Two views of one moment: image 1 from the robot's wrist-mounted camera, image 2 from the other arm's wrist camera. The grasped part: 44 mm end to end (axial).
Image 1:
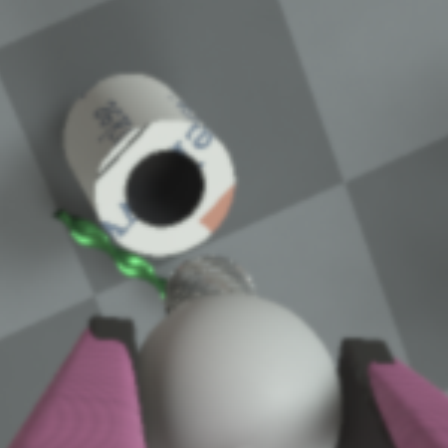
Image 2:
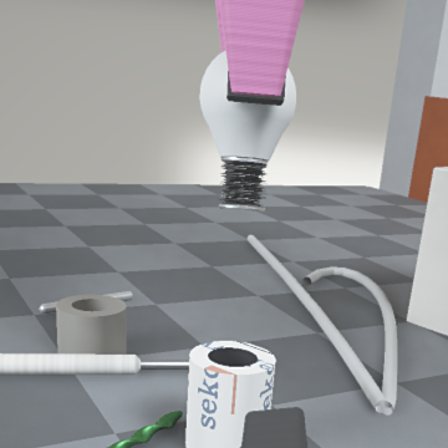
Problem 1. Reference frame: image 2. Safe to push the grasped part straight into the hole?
Not yet. Tilt the grasped part's rear end 11° toward the viewer, pivoting on its leading end. Shift the grasped part 0.0052 m toward the viewer. Then slide it straight in.
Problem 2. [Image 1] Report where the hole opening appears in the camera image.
(165, 188)
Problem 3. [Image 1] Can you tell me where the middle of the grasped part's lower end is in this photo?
(208, 295)
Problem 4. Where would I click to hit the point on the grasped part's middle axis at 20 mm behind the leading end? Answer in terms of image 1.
(224, 360)
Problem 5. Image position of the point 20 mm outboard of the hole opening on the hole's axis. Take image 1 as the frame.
(196, 231)
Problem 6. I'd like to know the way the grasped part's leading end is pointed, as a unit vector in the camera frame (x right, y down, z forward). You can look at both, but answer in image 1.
[0.03, -0.23, 0.97]
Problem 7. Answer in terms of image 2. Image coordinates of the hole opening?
(232, 357)
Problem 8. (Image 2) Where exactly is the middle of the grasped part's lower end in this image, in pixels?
(241, 209)
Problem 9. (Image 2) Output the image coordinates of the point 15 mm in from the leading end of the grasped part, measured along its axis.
(244, 155)
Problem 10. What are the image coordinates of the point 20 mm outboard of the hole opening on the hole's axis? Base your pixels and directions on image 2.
(237, 294)
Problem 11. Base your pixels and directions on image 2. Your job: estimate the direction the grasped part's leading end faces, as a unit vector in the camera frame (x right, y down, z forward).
[-0.07, 0.98, 0.21]
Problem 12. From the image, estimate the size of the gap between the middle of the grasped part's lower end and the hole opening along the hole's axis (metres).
0.0438
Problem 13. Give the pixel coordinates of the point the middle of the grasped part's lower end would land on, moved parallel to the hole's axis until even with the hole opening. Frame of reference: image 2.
(231, 350)
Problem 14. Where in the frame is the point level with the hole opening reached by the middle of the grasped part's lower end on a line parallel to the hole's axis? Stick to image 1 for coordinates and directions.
(137, 190)
